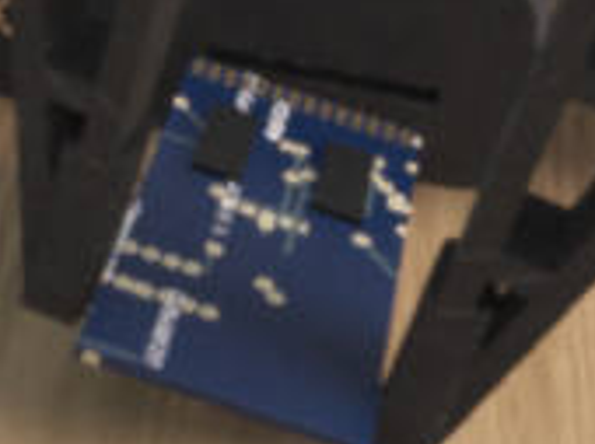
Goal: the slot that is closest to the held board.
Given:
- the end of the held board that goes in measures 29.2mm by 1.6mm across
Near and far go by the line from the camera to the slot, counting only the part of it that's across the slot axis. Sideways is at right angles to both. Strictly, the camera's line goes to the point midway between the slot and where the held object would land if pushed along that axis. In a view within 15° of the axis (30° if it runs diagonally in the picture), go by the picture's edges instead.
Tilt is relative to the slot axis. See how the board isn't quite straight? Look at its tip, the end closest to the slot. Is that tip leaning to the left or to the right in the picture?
Left
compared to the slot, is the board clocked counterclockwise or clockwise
clockwise
